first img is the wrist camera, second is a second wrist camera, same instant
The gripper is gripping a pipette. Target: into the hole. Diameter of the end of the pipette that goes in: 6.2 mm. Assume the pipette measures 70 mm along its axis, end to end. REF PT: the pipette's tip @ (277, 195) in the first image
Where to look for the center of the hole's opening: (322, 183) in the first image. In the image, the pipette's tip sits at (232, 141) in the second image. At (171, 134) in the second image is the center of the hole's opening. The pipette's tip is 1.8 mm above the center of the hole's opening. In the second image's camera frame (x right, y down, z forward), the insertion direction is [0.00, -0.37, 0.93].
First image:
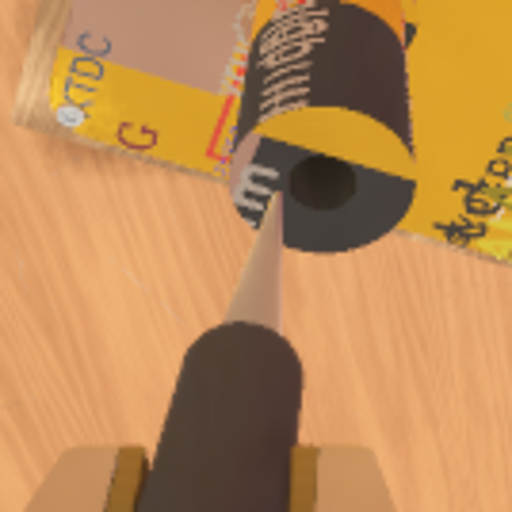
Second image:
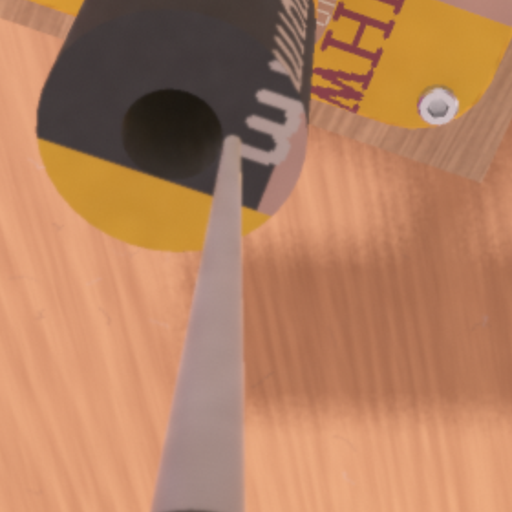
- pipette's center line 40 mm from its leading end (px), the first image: (236, 408)
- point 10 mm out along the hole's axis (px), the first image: (319, 244)
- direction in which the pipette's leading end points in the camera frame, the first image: [0.01, -0.22, 0.98]
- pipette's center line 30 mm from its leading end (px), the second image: (201, 475)
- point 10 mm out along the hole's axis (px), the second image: (155, 196)
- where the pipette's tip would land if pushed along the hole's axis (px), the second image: (234, 131)
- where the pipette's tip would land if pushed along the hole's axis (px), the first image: (278, 185)
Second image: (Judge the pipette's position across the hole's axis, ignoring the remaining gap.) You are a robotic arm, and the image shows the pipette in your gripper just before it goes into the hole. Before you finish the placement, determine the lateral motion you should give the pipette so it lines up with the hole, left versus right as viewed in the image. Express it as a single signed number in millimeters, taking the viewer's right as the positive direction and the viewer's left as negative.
-4.8 mm
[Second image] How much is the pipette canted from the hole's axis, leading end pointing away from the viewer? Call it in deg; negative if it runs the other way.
-16
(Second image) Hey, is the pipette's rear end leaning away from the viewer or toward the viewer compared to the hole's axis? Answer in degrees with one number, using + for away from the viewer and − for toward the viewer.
16
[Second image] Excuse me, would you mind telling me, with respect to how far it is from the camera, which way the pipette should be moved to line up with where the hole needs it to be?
Farther from the camera
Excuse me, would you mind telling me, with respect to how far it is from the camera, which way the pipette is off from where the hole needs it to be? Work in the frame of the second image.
Too near the camera
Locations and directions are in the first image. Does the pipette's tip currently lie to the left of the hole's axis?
yes
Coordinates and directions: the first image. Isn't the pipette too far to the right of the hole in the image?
No
